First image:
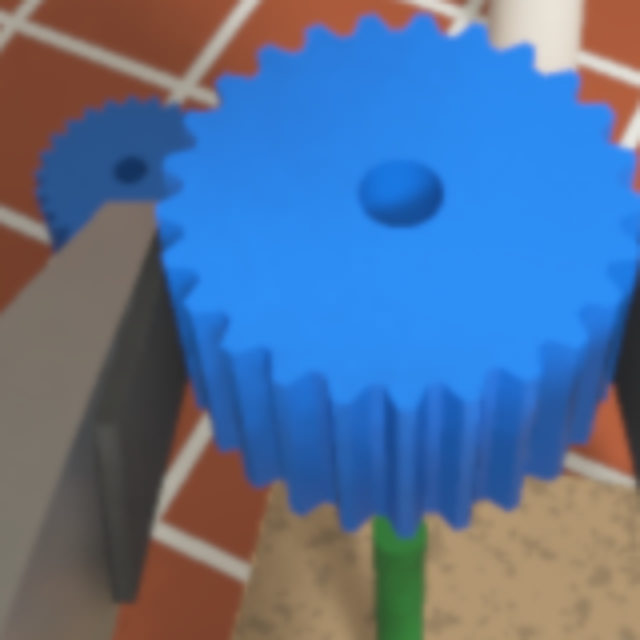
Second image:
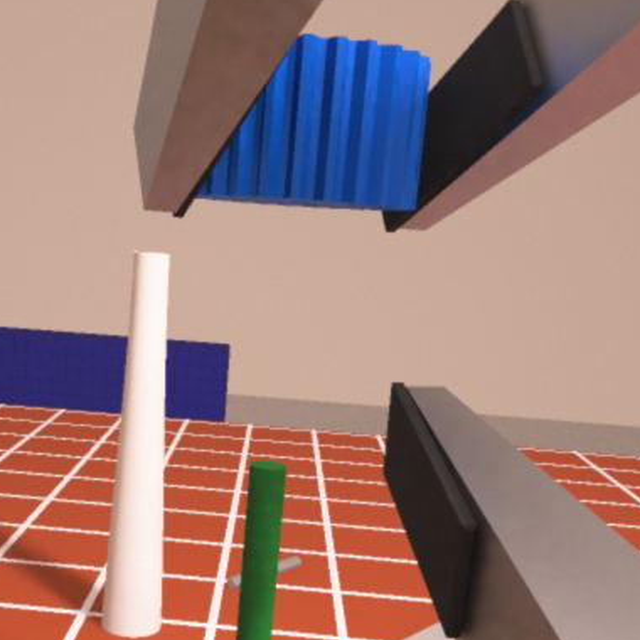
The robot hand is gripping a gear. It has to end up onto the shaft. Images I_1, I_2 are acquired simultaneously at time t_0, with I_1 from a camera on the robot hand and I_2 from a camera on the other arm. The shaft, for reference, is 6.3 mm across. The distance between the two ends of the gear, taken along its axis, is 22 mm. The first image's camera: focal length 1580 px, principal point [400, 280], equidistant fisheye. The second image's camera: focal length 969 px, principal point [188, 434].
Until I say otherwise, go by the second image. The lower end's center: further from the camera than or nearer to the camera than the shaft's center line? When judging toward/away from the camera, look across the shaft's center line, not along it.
Nearer
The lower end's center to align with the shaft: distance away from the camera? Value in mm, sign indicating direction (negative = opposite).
1.6
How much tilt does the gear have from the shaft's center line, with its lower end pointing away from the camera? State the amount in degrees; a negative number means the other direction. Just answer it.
0
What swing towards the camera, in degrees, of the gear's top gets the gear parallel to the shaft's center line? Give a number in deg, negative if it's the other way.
0
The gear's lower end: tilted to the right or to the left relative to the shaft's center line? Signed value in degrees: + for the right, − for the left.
0
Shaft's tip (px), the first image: [399, 528]
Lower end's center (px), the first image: [400, 342]
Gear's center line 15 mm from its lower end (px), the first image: [401, 243]
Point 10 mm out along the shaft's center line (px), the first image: [399, 489]
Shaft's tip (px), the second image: [268, 465]
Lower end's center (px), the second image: [296, 203]
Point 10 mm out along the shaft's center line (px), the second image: [273, 407]
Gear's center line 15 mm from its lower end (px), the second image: [304, 104]
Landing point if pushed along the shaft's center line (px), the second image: [273, 467]
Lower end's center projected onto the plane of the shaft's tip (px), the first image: [400, 544]
